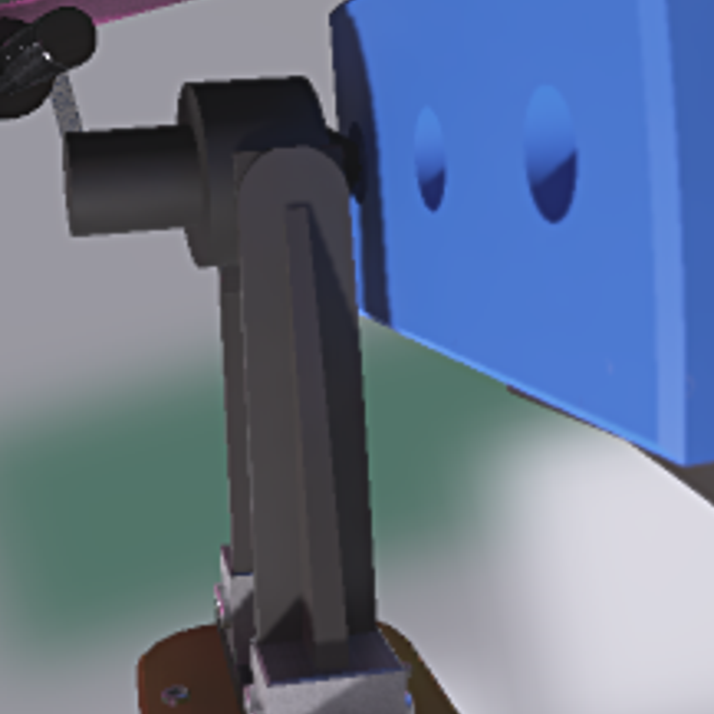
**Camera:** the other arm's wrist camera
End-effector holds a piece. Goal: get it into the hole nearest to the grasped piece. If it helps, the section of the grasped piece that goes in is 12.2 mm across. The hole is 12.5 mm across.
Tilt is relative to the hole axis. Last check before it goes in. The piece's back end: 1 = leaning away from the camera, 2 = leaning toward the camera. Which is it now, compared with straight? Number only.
2
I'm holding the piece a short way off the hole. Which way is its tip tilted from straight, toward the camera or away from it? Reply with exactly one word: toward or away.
away
